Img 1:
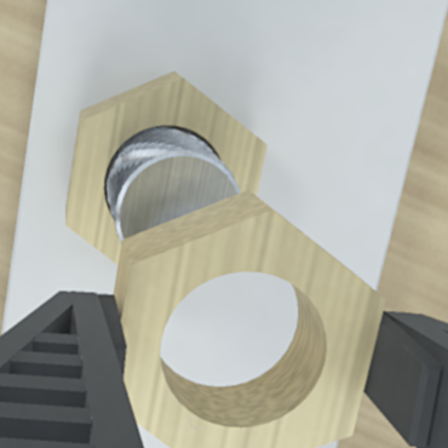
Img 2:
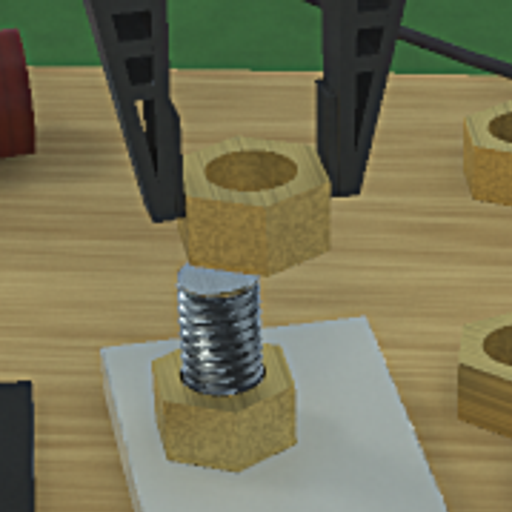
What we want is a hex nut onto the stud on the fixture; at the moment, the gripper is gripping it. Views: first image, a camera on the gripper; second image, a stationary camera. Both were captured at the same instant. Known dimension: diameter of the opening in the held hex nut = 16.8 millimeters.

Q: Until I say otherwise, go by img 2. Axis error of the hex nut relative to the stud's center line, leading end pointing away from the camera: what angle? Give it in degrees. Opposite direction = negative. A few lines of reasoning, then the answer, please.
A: If it were straight, the hex nut would be seen about 62° from end-on
It's seen about 63° from end-on
Its tail end leans 63 - 62 = 1° away from the camera, so its leading end points towards the camera
So: -1
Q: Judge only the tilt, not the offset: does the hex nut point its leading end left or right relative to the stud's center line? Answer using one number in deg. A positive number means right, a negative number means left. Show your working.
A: Leading end at (253, 240)
10 mm back along its center line: (251, 189)
If it were straight, that would be at (251, 190)
The difference has a component of 0.3 px right
At about 5.58 px/mm, that's 0.3 / 5.58 = 0.1 mm
Its tail end leans asin(0.1 / 10) = 1° that way, so its leading end points left
So: -1
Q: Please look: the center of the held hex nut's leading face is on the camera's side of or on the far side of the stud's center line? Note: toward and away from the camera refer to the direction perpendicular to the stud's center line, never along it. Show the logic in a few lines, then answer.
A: Img 2: leading end at (253, 240), stud at (217, 273)
Img 1: leading end at (222, 317), stud at (179, 215)
Let g be the gap along the axis, d the offset away from img 2's camera, and s the offset to the right in img 2
s ≈ 6.8 mm
In img 2 it looks 5.4 mm out along the axis: 0.88 g + 0.48 d = 5.4
In img 1 it looks 12.6 mm out along the axis: 0.22 g - 0.69 d + 0.68 s = 12.6
Solving: g = 10.6 mm, d = -8.2 mm
So: Camera's side
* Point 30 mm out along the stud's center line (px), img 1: (210, 277)
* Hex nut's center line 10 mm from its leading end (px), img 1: (237, 341)
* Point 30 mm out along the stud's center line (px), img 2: (210, 122)
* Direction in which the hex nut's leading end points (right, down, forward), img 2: [0.02, 0.76, 0.65]
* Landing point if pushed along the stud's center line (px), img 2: (255, 293)
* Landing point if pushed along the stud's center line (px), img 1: (211, 292)
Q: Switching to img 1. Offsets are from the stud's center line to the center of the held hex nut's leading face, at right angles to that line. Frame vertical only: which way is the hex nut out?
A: Toward the bottom
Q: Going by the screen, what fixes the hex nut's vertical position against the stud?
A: Bring it higher
